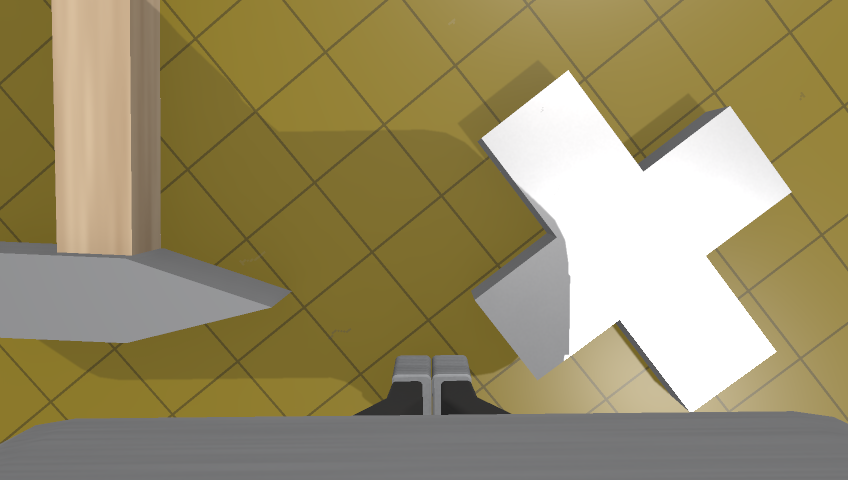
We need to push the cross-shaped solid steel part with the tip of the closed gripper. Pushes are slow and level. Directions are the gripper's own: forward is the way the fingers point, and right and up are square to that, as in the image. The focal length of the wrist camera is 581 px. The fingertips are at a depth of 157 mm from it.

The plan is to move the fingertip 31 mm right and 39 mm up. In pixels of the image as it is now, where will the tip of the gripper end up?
(549, 252)

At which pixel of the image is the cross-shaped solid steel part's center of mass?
(623, 243)

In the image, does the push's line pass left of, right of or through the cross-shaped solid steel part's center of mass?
Left of it

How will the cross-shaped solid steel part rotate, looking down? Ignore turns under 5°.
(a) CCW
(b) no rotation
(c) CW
c

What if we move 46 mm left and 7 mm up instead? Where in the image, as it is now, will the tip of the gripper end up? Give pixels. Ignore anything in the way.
(260, 372)

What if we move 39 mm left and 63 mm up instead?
(279, 162)

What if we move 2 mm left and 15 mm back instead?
(423, 418)
